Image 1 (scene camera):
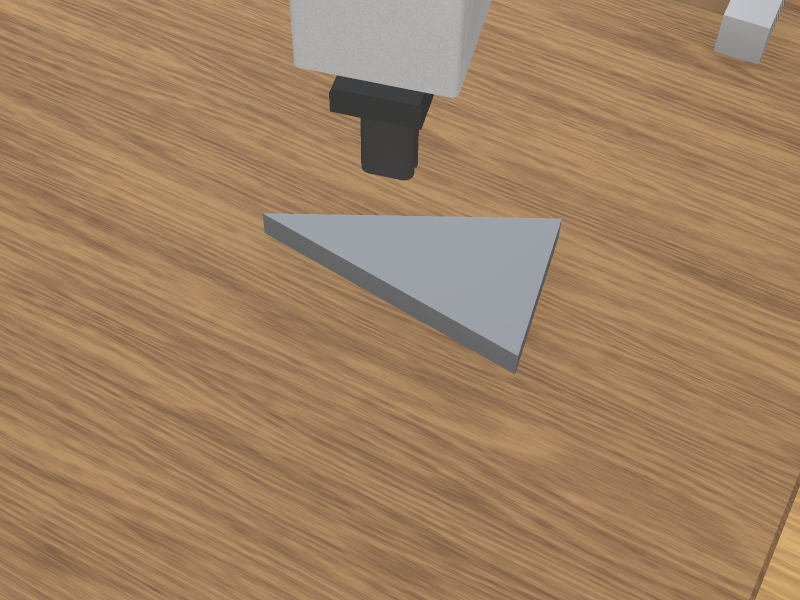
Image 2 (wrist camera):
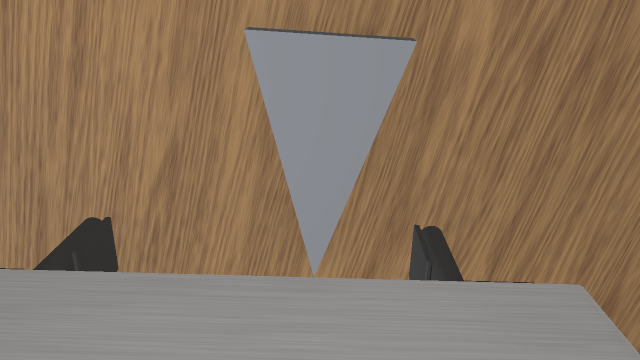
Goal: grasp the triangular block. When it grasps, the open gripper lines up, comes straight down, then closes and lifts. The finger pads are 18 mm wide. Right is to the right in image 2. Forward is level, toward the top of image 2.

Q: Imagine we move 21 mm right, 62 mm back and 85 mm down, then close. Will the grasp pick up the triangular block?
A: Yes.

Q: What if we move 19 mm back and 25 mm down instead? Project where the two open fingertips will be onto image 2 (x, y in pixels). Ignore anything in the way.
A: (152, 254) and (396, 260)

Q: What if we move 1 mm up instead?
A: (114, 244) and (411, 252)

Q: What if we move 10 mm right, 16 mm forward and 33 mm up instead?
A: (90, 253) and (485, 263)

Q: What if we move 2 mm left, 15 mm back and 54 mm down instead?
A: (170, 210) and (384, 216)

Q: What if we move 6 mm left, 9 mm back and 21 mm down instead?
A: (126, 236) and (380, 243)

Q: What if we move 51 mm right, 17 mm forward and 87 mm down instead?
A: (301, 116) and (498, 121)

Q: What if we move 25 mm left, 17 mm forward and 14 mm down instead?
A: (46, 172) and (328, 179)

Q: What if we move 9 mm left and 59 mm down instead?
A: (152, 172) and (366, 177)
